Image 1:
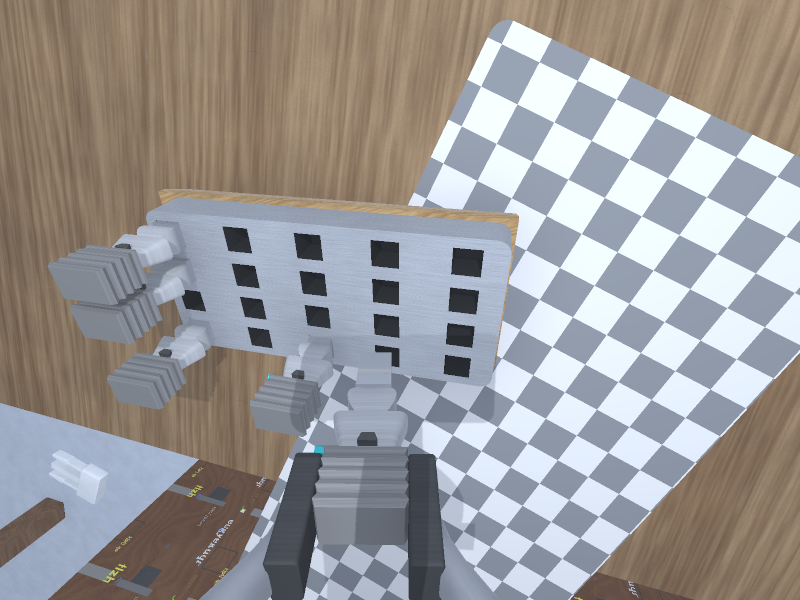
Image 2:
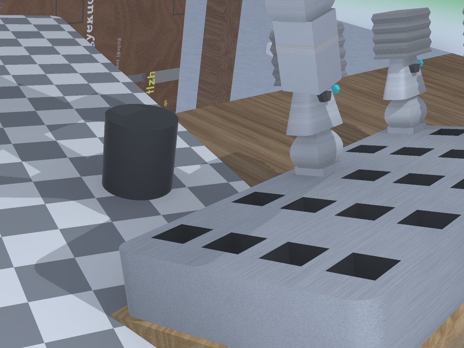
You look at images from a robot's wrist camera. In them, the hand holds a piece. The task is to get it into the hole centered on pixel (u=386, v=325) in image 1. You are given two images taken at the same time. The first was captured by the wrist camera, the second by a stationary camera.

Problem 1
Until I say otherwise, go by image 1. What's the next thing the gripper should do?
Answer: Swing the piece's rear end 10° left and 10° to the far side, pivoting on its leading end. Shift the piece 2.6 mm left and 10.5 mm to the far side. Then slide it straight in.
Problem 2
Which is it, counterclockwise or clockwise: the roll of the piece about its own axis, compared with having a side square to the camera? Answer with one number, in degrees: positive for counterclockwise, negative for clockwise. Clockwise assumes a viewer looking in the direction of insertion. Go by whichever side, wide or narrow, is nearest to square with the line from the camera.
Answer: 6
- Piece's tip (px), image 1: (376, 364)
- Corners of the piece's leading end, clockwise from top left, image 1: (361, 352), (390, 352), (390, 376), (362, 375)
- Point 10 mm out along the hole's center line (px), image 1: (381, 337)
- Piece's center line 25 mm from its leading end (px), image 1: (372, 403)
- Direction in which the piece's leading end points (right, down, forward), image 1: [0.01, -0.45, 0.89]
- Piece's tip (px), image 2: (312, 85)
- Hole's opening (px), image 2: (308, 204)
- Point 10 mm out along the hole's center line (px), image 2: (306, 175)
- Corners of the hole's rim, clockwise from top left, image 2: (279, 208), (302, 196), (337, 200), (314, 213)
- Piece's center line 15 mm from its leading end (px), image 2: (306, 37)
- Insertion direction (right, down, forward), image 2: [0.11, 0.97, 0.24]
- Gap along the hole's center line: 40.3 mm
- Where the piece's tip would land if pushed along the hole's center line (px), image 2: (322, 212)
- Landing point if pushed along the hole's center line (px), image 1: (397, 313)
